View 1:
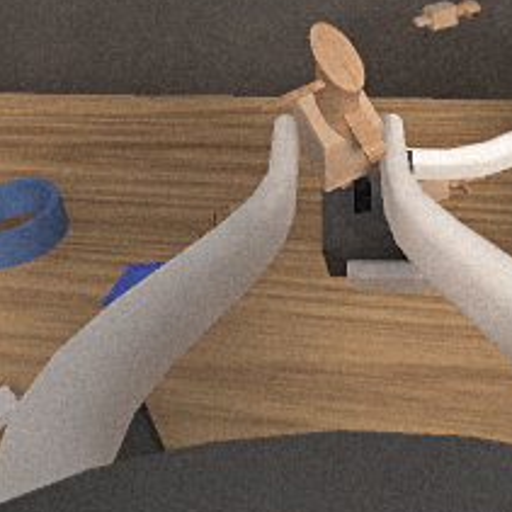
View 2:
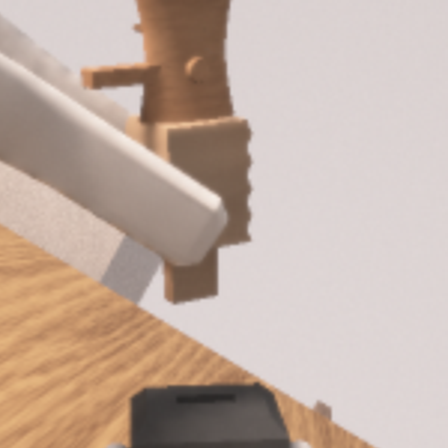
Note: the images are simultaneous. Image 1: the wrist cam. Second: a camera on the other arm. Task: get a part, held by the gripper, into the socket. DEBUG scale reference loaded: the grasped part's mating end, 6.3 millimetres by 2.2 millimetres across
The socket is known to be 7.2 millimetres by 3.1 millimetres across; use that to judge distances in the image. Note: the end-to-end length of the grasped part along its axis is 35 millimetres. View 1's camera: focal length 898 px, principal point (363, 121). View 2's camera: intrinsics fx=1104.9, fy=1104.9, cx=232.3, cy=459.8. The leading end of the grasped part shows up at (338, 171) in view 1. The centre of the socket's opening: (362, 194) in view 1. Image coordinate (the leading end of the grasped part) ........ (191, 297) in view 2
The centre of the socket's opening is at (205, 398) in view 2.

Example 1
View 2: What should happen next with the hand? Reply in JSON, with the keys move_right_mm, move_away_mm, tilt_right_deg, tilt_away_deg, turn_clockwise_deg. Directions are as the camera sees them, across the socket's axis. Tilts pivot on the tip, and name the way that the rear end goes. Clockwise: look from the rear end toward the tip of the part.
{"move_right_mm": 1.4, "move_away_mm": -3.0, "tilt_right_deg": 0, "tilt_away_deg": 5, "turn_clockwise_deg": 27}
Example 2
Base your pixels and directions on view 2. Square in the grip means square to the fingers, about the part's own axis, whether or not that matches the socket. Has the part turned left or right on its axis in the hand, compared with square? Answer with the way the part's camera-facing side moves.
Right
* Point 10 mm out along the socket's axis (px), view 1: (358, 169)
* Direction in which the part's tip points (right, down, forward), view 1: [-0.02, 0.49, 0.87]
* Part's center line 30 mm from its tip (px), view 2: (185, 31)
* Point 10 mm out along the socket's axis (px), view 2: (203, 318)
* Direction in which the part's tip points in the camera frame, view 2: [0.01, 0.89, 0.46]
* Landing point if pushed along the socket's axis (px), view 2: (193, 391)
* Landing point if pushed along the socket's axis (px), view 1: (345, 201)
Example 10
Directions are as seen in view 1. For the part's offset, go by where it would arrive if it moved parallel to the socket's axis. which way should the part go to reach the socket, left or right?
right
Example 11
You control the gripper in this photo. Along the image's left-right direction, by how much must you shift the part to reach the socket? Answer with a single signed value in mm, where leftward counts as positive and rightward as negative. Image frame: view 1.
-3.2 mm
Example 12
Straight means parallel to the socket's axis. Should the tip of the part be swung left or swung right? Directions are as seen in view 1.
It should be swung right.
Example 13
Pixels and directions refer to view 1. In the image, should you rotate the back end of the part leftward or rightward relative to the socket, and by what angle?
Leftward, 5°
